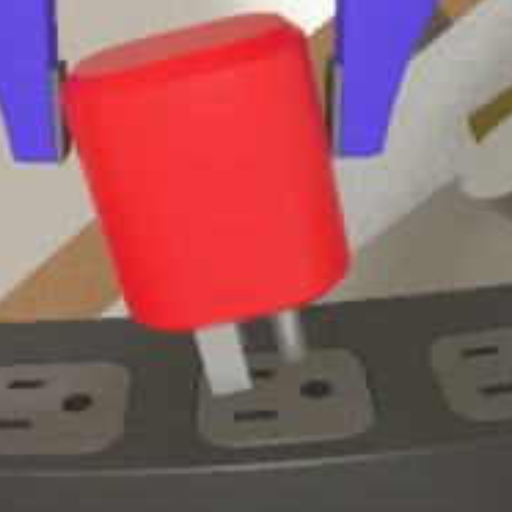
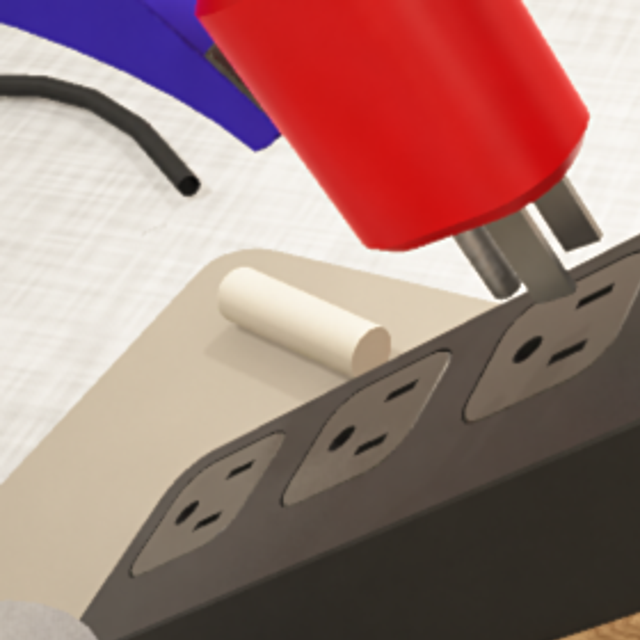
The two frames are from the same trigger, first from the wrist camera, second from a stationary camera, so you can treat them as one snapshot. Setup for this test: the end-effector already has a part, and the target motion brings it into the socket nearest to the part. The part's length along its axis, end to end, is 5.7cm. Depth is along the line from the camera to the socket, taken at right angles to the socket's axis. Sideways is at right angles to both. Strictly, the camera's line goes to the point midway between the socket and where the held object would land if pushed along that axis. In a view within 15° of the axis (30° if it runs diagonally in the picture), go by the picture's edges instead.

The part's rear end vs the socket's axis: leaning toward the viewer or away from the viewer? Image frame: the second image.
toward
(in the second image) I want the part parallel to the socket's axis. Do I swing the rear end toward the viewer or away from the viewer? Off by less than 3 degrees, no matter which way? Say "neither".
away
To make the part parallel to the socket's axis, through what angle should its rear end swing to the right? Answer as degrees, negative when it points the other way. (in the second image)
-8
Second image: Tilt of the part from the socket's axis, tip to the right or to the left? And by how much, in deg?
left, 8 degrees
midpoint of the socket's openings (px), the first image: [283, 391]
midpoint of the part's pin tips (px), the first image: [260, 363]
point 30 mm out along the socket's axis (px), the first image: [274, 239]
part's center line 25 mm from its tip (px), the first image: [227, 235]
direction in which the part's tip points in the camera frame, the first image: [0.24, 0.92, 0.32]
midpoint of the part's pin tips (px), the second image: [542, 280]
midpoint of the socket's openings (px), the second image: [555, 336]
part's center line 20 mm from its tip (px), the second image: [465, 164]
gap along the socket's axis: 0.77 cm
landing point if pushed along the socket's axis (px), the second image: [577, 319]
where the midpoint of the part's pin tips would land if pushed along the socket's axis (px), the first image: [263, 399]
